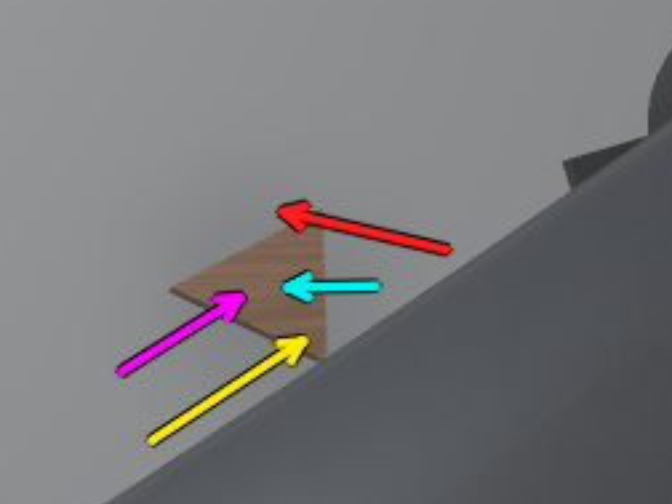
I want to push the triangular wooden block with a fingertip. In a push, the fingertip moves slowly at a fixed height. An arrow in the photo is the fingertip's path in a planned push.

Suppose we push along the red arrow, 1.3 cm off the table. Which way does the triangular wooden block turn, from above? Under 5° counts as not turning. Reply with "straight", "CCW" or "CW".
CCW

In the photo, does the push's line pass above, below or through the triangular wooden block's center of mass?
Above it

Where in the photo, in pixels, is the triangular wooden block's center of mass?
[269, 287]

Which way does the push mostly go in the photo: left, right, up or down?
left

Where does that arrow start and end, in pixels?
From [446, 249] to [282, 211]
